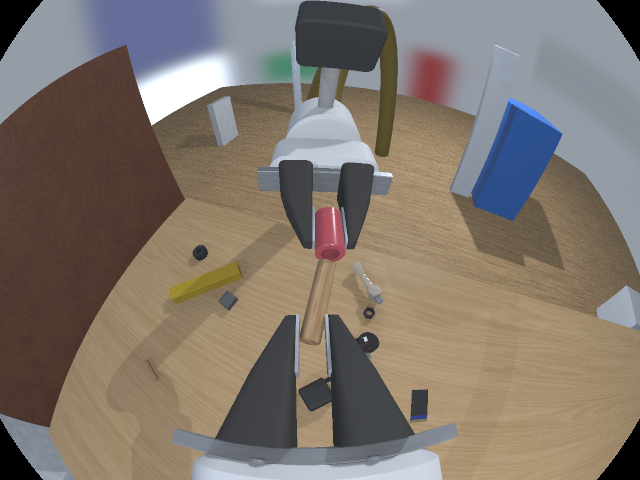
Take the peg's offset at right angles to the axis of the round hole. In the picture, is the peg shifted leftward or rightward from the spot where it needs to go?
It's shifted leftward.
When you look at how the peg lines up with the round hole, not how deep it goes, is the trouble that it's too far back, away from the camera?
Yes
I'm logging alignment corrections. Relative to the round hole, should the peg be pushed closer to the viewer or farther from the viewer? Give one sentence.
It should be pushed closer to the viewer.
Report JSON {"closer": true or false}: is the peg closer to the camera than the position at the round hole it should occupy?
{"closer": false}
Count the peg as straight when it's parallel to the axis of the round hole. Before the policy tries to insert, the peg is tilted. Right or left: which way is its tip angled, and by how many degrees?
Right, 12.4 degrees
